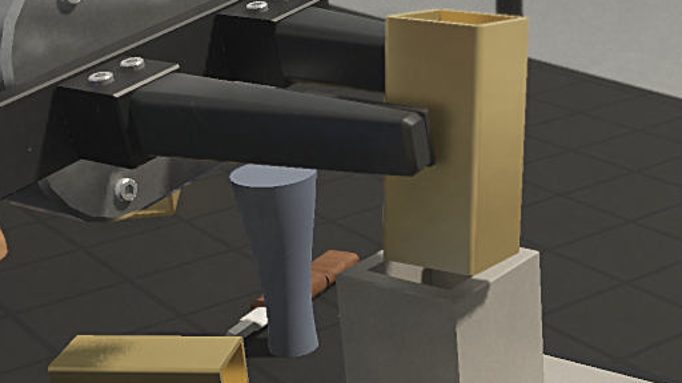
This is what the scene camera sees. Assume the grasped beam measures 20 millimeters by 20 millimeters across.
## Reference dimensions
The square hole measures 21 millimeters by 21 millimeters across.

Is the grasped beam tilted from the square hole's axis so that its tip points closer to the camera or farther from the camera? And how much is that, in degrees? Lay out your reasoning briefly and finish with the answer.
Tip at (452, 255)
30 mm back along its center line: (456, 100)
If it were straight, that would be at (442, 104)
The difference has a component of 4.7 px farther from the camera
At about 1.49 px/mm, that's 4.7 / 1.49 = 3.2 mm
Its upper end leans asin(3.2 / 30) = 6° that way, so its tip points closer to the camera
Answer: closer, 6 deg

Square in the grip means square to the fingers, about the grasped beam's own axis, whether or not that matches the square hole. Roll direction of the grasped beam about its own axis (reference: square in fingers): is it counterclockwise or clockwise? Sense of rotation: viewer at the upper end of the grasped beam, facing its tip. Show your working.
Across its tip, its midline runs from (407, 247) to (498, 263)
Square in the fingers, that would run from (410, 245) to (495, 264)
So it's rolled about 7° counterclockwise
Answer: counterclockwise

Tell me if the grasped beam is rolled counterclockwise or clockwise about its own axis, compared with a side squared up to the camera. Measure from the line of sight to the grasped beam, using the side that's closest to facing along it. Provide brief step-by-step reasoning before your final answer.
Across its tip, its midline runs from (407, 247) to (498, 263)
Square to the camera, that would run from (399, 253) to (504, 256)
So it's rolled about 29° clockwise
Answer: clockwise

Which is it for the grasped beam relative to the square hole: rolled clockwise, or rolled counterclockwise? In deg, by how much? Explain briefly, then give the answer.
Across its tip, its midline runs from (407, 247) to (498, 263)
Matched to the square hole, that would run from (410, 245) to (495, 265)
So it's rolled about 7° counterclockwise
Answer: counterclockwise, 7 deg

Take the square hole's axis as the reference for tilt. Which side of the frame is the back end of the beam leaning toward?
Right

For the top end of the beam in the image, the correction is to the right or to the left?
left

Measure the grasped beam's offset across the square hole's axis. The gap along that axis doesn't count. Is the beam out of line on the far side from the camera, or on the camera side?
On the camera side, 15.8 mm.

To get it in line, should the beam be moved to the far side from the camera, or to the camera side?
To the far side from the camera, 15.8 mm.
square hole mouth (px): (438, 262)
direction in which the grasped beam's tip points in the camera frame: [-0.05, 0.96, 0.28]
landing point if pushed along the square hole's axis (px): (454, 292)
